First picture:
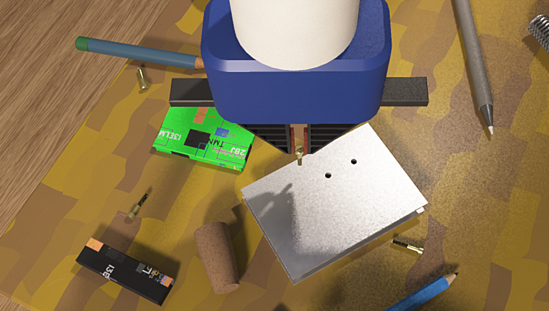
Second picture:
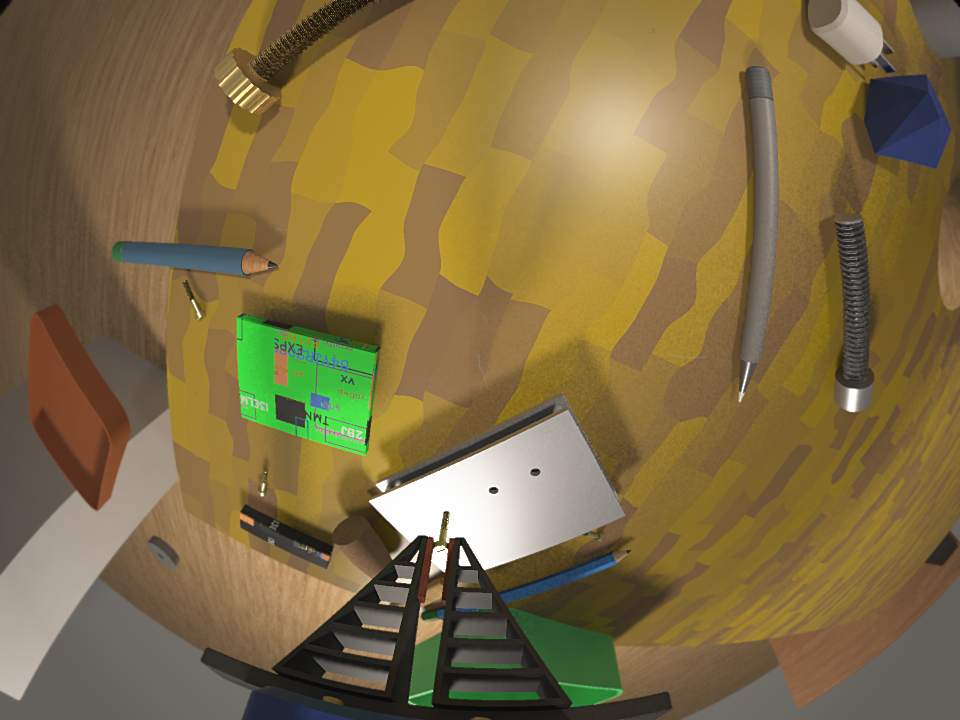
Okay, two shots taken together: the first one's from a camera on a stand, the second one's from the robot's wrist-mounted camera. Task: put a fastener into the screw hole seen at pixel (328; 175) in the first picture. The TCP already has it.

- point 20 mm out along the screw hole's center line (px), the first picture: (329, 161)
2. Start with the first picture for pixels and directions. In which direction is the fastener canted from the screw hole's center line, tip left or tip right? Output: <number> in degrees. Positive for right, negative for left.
0
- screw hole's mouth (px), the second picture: (493, 490)
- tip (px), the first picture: (299, 163)
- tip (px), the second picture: (446, 512)
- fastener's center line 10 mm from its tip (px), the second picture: (443, 531)
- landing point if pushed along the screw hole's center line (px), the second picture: (450, 488)
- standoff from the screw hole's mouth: 14.7 mm
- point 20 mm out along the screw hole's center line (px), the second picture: (492, 525)
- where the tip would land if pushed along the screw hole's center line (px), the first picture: (300, 174)
